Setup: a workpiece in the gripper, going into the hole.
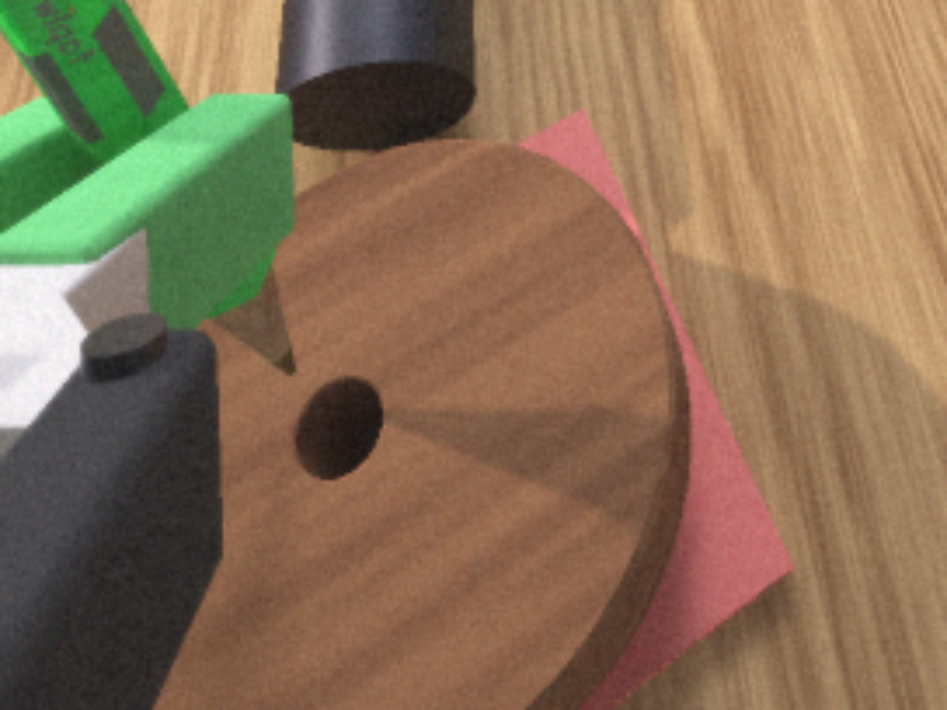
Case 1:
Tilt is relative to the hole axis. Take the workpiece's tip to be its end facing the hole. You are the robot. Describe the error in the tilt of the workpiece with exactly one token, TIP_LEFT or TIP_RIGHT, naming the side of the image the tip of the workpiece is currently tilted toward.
TIP_RIGHT
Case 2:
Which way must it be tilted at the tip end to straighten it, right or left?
left
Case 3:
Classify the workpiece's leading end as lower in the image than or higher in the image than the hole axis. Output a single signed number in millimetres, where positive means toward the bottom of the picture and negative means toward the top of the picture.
-5
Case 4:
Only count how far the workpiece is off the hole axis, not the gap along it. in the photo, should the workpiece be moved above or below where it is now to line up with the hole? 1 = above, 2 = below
2
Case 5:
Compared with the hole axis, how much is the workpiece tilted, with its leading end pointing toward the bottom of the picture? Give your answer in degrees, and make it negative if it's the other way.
16
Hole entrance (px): (339, 428)
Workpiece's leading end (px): (292, 371)
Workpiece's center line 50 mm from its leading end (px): (110, 88)
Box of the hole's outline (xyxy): [295, 379, 382, 479]
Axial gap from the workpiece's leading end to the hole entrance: 6 mm
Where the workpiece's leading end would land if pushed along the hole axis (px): (309, 383)
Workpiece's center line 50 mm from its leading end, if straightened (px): (92, 231)
